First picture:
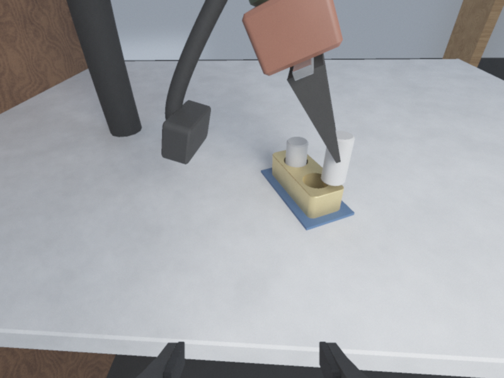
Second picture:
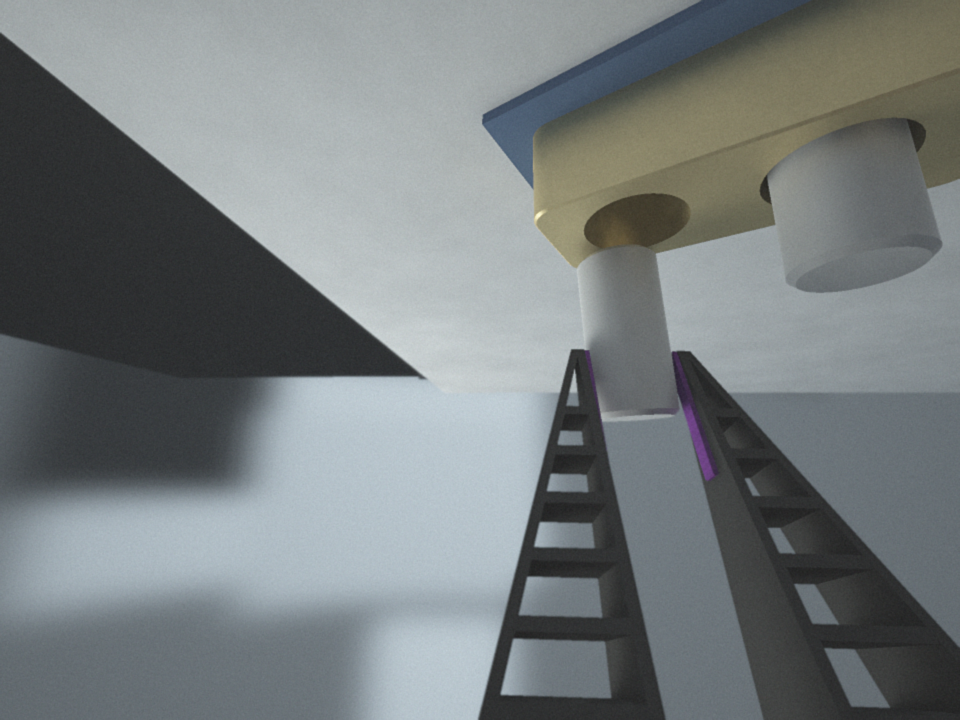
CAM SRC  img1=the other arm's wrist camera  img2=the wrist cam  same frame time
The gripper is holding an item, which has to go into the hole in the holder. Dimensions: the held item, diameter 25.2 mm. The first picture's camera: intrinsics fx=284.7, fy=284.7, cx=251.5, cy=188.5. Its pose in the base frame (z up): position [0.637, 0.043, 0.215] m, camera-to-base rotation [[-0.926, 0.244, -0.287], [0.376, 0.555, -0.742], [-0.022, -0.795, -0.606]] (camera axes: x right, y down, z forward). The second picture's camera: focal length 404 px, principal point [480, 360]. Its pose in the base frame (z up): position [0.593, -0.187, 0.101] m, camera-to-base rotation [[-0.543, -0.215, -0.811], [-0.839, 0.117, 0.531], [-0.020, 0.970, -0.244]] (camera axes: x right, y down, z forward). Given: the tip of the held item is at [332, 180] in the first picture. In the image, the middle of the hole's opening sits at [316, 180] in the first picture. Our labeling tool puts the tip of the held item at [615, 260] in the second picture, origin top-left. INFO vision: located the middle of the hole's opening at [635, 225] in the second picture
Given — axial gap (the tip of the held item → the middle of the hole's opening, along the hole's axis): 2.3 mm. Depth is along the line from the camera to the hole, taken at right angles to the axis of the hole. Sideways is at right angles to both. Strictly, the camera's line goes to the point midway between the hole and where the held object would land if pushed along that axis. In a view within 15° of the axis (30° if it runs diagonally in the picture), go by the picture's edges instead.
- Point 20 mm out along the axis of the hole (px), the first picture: [318, 164]
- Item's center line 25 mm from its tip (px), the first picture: [336, 159]
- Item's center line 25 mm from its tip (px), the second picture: [624, 332]
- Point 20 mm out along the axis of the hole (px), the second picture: [640, 288]
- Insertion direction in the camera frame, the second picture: [0.02, -0.97, 0.24]
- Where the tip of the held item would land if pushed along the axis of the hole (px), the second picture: [614, 254]
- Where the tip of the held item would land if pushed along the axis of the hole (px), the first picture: [332, 182]

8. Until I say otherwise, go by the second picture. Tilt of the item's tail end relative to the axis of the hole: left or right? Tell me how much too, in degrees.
3° right

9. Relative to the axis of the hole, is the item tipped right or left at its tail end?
Right

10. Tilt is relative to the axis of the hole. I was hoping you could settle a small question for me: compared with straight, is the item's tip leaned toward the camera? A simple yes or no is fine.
Yes

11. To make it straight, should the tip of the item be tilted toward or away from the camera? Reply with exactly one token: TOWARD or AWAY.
AWAY

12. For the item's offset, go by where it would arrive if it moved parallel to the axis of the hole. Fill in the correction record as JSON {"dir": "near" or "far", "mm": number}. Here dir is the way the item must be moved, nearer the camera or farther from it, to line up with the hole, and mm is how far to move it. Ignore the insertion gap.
{"dir": "near", "mm": 16.0}

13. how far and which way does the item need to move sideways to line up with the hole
6.6 mm right

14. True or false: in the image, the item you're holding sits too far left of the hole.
True
